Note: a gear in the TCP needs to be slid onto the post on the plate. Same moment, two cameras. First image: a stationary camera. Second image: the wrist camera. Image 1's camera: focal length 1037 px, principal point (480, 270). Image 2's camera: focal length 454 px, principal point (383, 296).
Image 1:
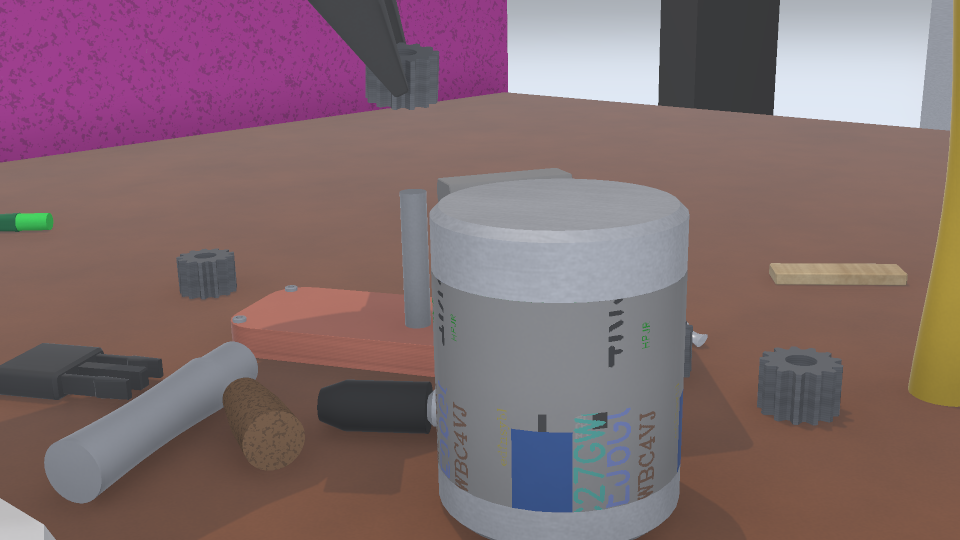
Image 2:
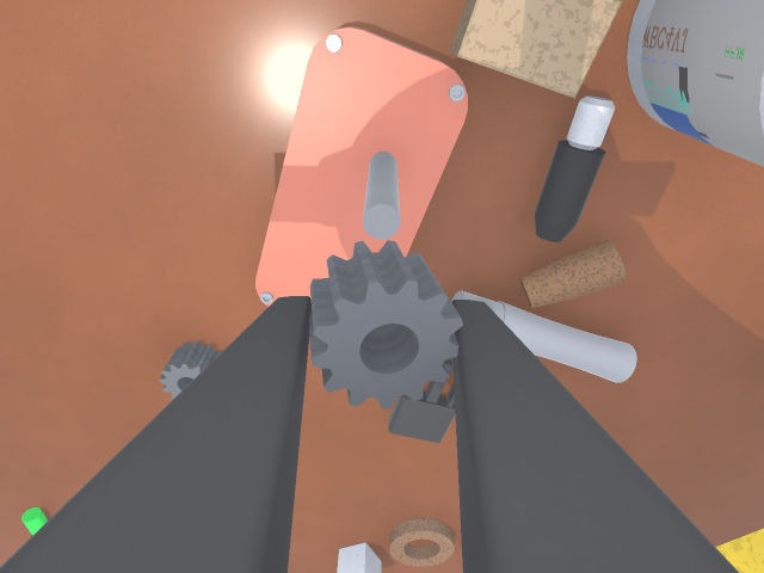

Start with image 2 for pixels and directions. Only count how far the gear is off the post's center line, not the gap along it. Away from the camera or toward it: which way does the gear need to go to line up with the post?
toward

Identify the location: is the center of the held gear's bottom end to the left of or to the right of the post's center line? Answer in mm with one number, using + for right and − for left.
-0.9

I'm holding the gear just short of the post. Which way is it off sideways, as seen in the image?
Left.

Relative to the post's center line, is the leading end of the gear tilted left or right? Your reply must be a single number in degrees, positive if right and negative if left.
-10

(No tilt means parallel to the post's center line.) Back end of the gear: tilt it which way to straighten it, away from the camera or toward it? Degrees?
Away from the camera, 4°

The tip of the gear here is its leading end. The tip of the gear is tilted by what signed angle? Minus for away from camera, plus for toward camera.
-4°
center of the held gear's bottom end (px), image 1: (402, 98)
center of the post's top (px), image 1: (412, 191)
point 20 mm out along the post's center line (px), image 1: (410, 129)
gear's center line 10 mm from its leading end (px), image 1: (402, 67)
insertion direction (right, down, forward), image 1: [0.02, 0.96, 0.28]
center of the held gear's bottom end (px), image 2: (373, 300)
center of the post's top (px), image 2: (381, 222)
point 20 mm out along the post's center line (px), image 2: (380, 263)
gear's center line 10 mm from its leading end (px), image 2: (383, 331)
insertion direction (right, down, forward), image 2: [0.01, -0.53, 0.85]
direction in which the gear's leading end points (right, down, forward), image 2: [-0.17, -0.47, 0.87]
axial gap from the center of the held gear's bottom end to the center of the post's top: 29.3 mm
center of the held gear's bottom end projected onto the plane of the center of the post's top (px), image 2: (377, 231)
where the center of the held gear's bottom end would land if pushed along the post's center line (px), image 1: (405, 191)
